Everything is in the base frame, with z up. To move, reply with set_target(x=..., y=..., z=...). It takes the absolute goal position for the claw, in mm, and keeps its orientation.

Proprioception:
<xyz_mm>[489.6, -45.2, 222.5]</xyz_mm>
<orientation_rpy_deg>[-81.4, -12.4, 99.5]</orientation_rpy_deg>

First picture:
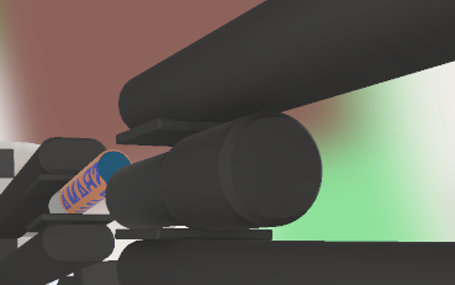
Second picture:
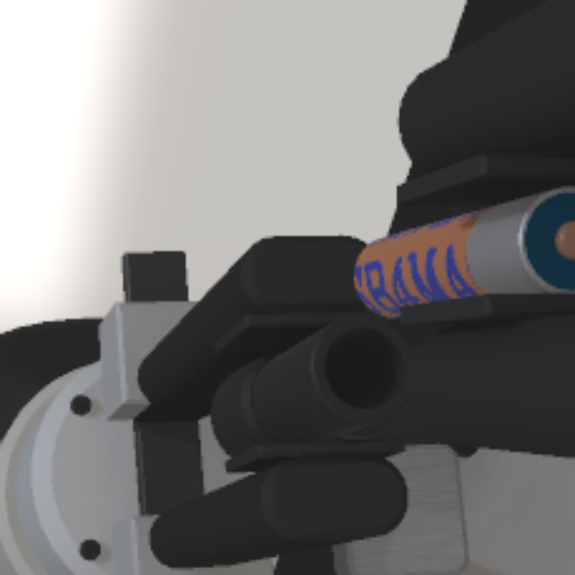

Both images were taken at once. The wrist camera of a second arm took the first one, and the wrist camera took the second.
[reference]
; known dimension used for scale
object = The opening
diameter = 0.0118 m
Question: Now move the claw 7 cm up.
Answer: set_target(x=489.6, y=-45.2, z=292.5)
